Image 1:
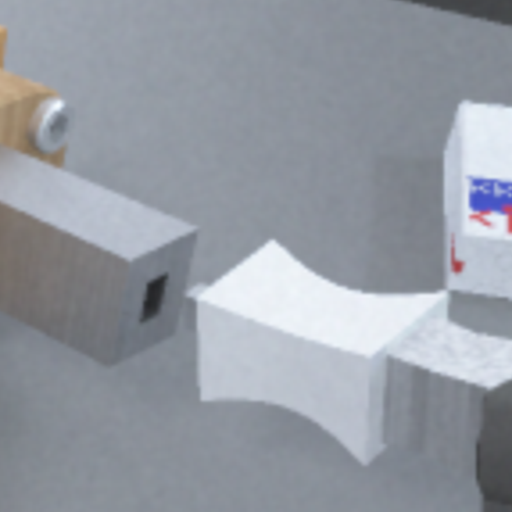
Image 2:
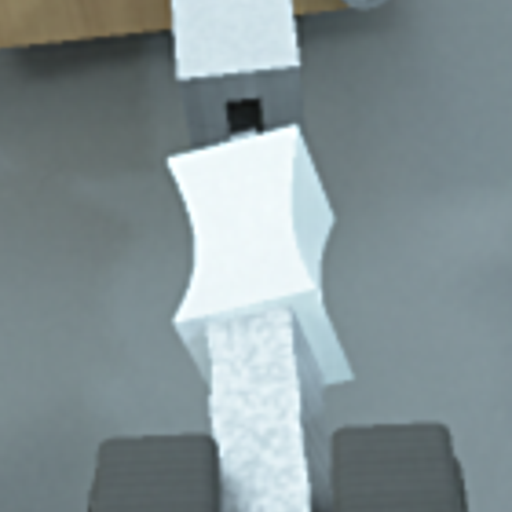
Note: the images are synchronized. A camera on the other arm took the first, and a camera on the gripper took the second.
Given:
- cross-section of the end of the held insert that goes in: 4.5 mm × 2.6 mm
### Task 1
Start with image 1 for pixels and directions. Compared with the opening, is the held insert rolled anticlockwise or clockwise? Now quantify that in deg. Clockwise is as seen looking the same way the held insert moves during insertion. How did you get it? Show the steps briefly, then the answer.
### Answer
Across its tip, its midline runs from (190, 288) to (192, 322)
Matched to the opening, that would run from (193, 287) to (189, 324)
So it's rolled about 12° anticlockwise
Final answer: Anticlockwise, 12°

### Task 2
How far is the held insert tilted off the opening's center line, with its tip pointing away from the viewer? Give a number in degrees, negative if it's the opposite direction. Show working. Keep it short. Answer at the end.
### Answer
Tip at (191, 305)
30 mm back along its center line: (448, 394)
If it were straight, that would be at (442, 422)
The difference has a component of 7.3 px toward the viewer
At about 3.52 px/mm, that's 7.3 / 3.52 = 2.1 mm
Its back end leans asin(2.1 / 30) = 4° that way, so its tip points away from the viewer
Final answer: 4

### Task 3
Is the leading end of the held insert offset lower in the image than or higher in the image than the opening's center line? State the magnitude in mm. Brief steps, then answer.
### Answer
Tip at (191, 305), opening at (153, 298)
Gap along the axis ≈ 4.8 mm
Pushed straight in, it lands at (156, 289)
Its miss has a component of 9.5 px toward the top of the picture
Scale that way ≈ 9.17 px/mm
Offset = 9.5 / 9.17 = 1.0 mm
Final answer: Higher, 1.0 mm
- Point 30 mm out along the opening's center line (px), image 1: (393, 412)
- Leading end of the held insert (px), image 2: (249, 147)
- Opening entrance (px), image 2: (245, 117)
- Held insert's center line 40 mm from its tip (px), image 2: (278, 488)
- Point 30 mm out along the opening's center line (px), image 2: (271, 372)
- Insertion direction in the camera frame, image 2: [-0.11, -0.83, 0.55]
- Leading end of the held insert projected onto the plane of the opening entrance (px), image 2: (245, 109)

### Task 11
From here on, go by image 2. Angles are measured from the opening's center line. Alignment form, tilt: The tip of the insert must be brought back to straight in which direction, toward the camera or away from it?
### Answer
The tip must be brought back 6° toward the camera.

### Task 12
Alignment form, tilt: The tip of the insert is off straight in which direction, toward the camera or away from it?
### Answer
The tip is off straight by 6° away from the camera.
